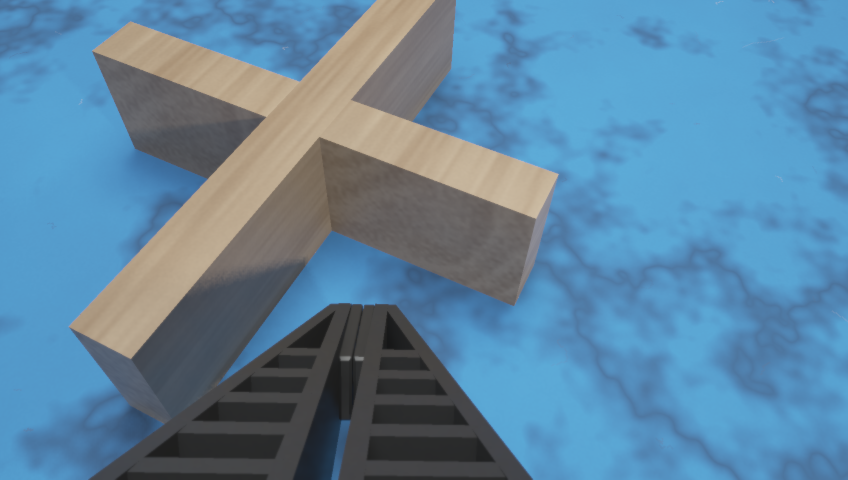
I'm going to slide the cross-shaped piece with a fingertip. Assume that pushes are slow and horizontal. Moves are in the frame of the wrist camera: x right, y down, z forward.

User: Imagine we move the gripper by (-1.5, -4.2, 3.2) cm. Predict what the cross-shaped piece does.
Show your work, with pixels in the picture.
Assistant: The push goes from (363, 331) to (315, 153).
In the picture, it goes mostly up.
The center of mass is at (316, 159).
The push's line passes through the center of mass.
Pushing up, through the center of mass, slides it with almost no turn.
Answer: It slides along with almost no turn.
